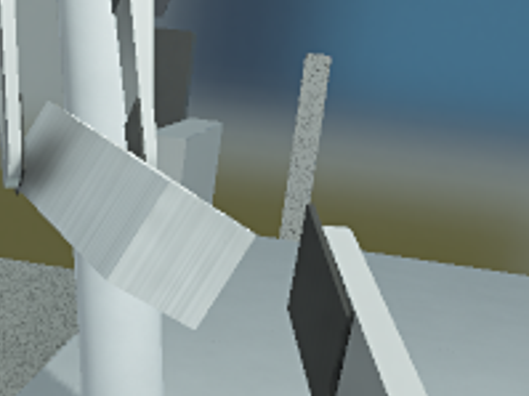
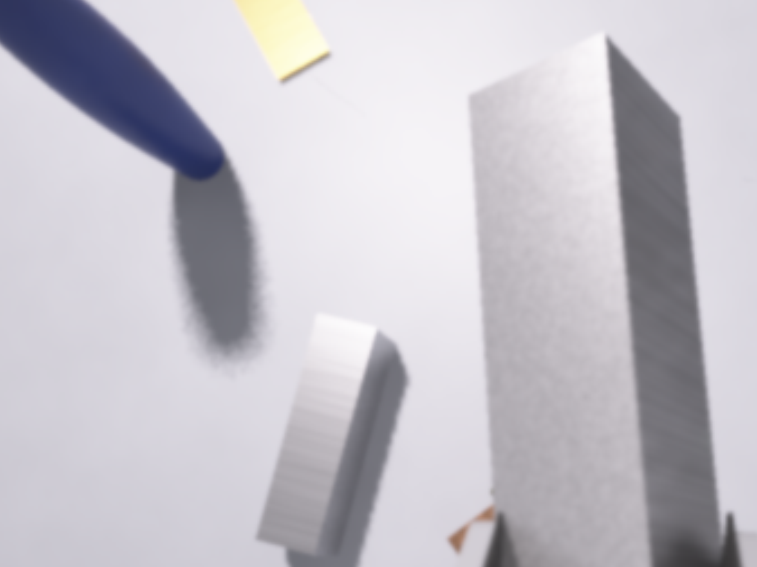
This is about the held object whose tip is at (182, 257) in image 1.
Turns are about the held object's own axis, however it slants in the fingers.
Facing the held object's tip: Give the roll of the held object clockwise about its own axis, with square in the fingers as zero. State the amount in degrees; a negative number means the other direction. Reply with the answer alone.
30.3

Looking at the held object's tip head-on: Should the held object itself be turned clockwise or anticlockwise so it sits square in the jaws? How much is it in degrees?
30.3 deg anticlockwise

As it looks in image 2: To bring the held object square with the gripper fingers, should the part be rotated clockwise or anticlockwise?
Clockwise
